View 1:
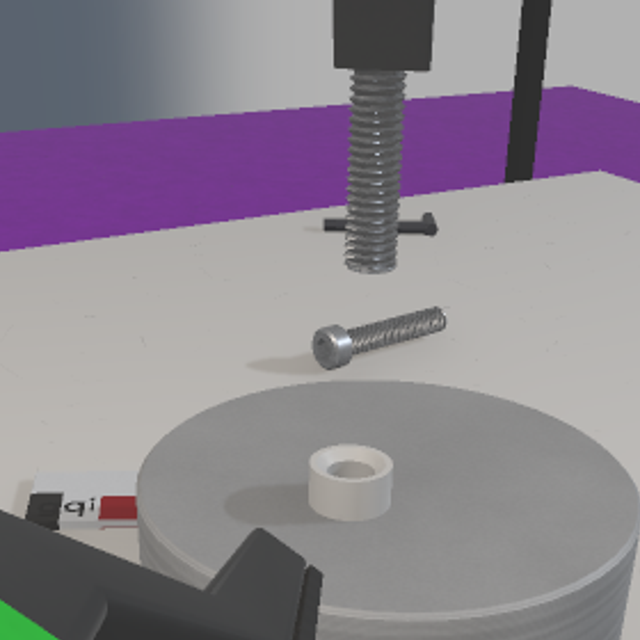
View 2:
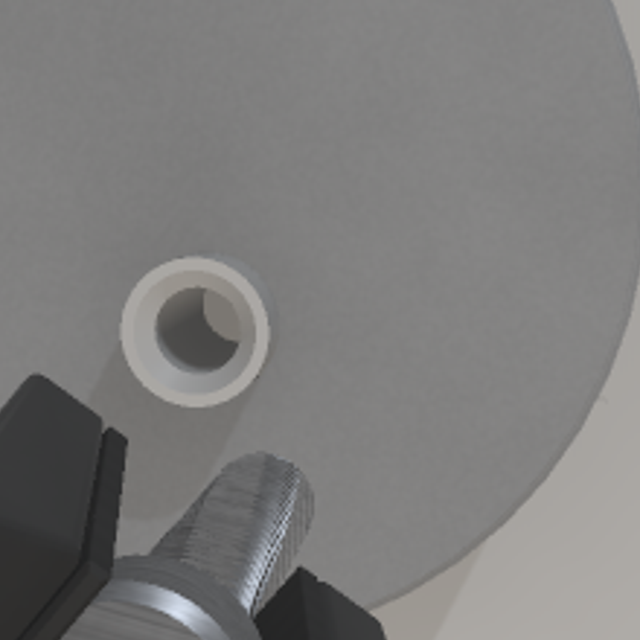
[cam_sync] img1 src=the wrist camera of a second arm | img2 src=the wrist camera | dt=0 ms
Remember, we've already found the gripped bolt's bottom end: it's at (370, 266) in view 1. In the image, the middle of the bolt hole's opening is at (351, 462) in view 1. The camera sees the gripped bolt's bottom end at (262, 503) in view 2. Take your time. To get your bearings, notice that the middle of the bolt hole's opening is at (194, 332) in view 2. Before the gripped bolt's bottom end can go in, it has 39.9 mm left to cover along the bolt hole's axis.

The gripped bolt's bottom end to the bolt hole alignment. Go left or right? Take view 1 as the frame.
Left
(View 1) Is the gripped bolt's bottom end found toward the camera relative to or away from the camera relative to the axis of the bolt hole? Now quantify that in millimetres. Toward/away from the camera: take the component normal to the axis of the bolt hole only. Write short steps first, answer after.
View 1: tip at (370, 266), bolt hole at (351, 462)
View 2: tip at (262, 503), bolt hole at (194, 332)
Let g be the gap along the axis, d the offset away from view 1's camera, and s the offset to the right in view 1
s ≈ 1.7 mm
In view 1 it looks 29.1 mm out along the axis: 0.89 g + 0.45 d = 29.1
In view 2 it looks 13.3 mm across the axis (down is positive): -0.95 d - 0.32 s = 13.3
Solving: g = 40.1 mm, d = -14.6 mm
Answer: Toward, 14.6 mm
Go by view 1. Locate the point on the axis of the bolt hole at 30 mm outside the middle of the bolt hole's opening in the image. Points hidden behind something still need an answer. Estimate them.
(357, 297)
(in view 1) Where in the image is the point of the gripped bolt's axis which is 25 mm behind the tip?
(378, 87)
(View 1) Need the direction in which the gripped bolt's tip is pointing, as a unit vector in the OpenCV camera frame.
[-0.05, 0.86, 0.51]
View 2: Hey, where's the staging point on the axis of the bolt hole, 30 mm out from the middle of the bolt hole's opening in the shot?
(126, 375)
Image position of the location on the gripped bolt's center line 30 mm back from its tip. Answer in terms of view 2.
(187, 614)
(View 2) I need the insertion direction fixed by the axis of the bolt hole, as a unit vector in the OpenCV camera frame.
[0.17, -0.15, 0.97]
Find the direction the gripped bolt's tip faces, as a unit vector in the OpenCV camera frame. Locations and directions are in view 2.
[0.17, -0.15, 0.97]
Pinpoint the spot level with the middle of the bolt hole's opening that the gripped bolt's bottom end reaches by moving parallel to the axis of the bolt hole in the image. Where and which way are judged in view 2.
(321, 416)
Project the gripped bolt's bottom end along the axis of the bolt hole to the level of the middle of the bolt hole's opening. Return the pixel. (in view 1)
(359, 503)
